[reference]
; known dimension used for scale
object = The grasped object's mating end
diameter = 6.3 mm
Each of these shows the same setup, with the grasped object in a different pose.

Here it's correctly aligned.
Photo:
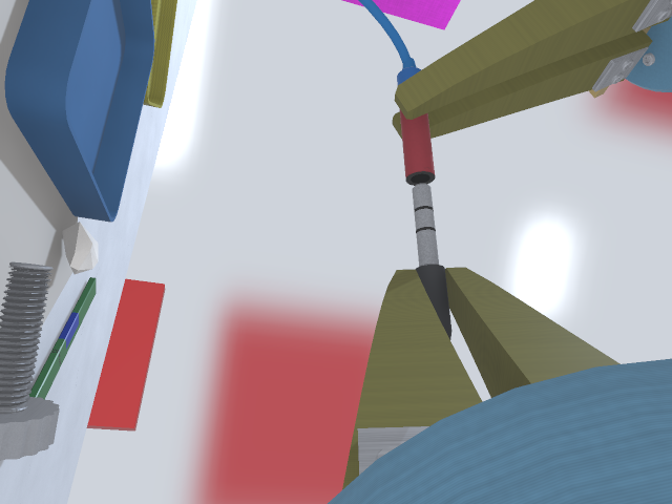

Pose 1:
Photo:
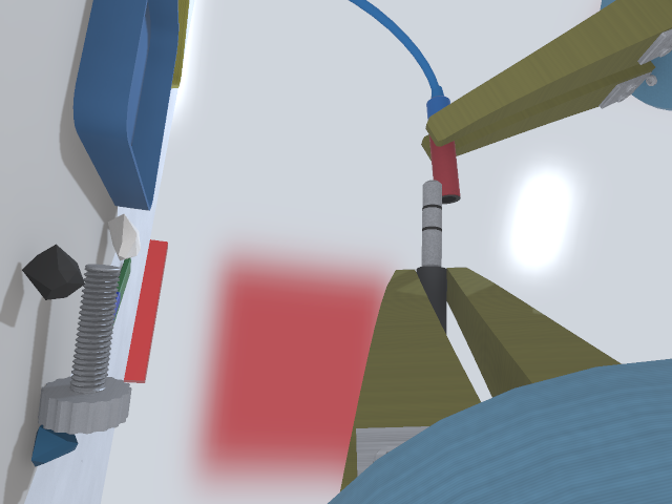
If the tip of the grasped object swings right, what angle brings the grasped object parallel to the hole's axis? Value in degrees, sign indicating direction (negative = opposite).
-5

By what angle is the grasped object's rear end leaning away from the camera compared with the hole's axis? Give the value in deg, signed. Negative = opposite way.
-1

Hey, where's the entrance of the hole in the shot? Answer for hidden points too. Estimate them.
[447, 199]

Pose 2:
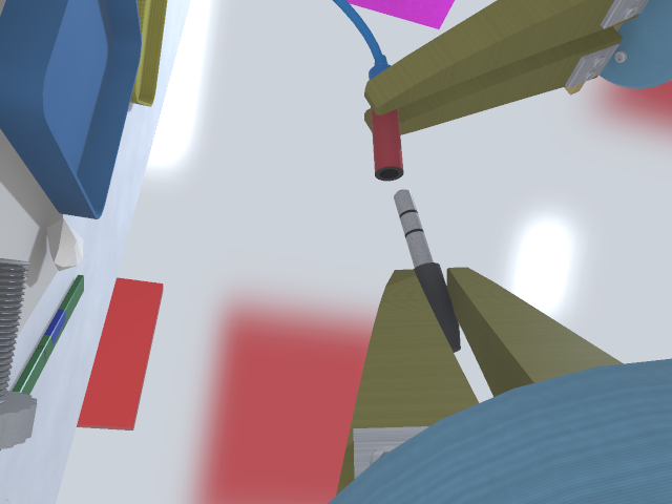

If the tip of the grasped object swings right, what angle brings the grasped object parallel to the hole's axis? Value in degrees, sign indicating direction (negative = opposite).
10

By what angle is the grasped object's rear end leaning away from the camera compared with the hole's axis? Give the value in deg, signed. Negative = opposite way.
-5

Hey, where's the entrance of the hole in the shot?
[389, 173]

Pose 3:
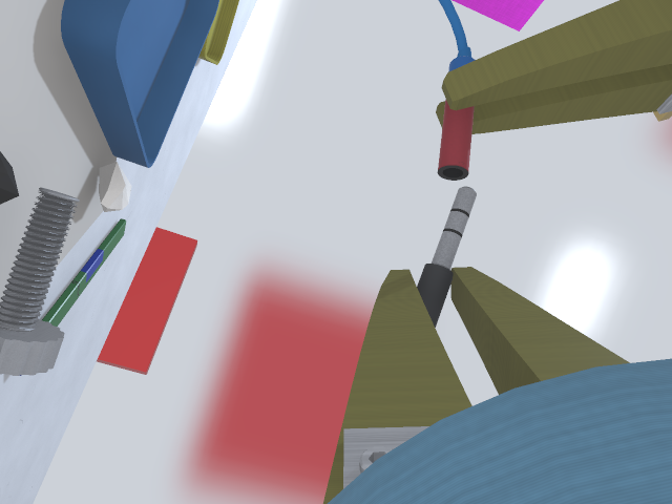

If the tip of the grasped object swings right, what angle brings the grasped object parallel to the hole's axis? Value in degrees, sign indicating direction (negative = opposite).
-13

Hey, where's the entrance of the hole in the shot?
[452, 173]
